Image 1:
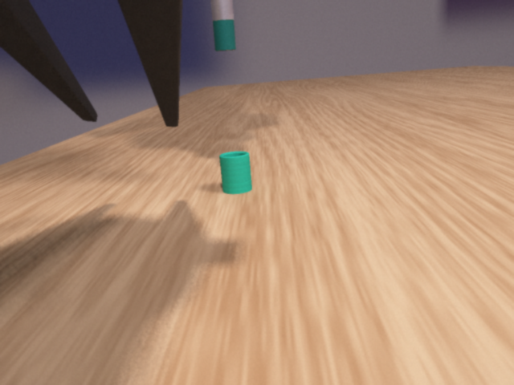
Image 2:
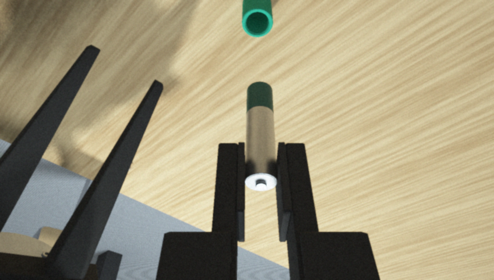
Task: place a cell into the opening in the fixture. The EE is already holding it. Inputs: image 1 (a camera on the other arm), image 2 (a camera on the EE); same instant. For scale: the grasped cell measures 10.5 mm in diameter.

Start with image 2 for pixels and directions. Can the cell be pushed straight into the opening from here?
Not yet. Move the cell 0.7 mm toward the viewer. Then slide it straight in.
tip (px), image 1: [225, 50]
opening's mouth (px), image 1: [234, 154]
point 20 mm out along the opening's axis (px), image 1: [230, 116]
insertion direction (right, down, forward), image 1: [0.08, 0.96, 0.28]
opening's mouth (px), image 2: [257, 23]
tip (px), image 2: [259, 90]
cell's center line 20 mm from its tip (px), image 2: [260, 127]
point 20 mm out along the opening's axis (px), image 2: [258, 45]
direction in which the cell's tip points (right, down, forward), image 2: [0.01, -0.77, 0.64]
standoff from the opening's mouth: 52.6 mm
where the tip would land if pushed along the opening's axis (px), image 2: [257, 24]
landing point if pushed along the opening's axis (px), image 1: [235, 154]
